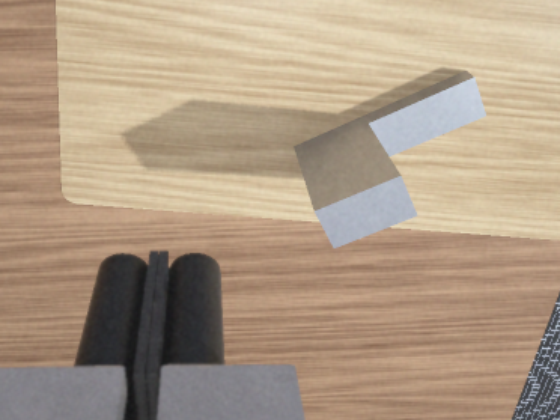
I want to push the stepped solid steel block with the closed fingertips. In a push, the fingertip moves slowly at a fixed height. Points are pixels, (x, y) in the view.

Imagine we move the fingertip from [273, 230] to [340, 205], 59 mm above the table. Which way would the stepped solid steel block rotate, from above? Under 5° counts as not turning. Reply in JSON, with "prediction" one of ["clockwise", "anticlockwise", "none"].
{"prediction": "none"}
